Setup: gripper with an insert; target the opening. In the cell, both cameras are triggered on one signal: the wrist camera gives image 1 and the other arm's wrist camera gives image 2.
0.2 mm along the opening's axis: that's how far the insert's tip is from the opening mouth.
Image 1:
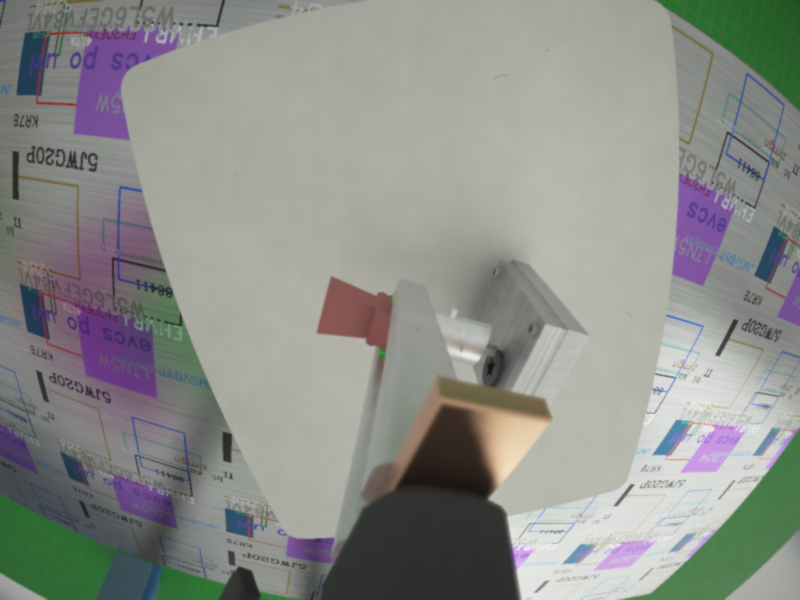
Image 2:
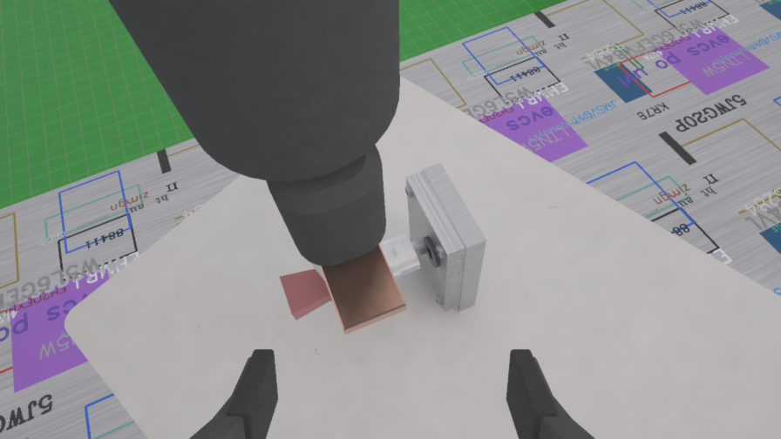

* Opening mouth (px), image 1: x=490, y=367
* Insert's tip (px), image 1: x=494, y=348
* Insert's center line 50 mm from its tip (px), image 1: x=380, y=319
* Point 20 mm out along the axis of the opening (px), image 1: x=446, y=357
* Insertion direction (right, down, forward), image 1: [0.95, 0.26, 0.16]
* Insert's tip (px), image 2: x=423, y=245
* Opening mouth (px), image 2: x=429, y=252
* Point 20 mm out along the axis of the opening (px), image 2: x=392, y=267
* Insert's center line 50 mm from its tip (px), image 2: x=332, y=281
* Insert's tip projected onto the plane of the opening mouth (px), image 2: x=424, y=245
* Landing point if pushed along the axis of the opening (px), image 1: x=494, y=348

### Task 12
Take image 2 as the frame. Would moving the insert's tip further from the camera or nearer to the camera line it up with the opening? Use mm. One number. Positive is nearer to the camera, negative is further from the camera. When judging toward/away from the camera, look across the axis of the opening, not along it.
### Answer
6.9

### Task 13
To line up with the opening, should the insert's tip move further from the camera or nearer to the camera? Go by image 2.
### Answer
Nearer

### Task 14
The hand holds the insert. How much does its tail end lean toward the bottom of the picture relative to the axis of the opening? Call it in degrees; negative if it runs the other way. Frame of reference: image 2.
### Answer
0

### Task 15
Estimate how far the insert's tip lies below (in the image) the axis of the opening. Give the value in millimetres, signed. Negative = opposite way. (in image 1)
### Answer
-8.1
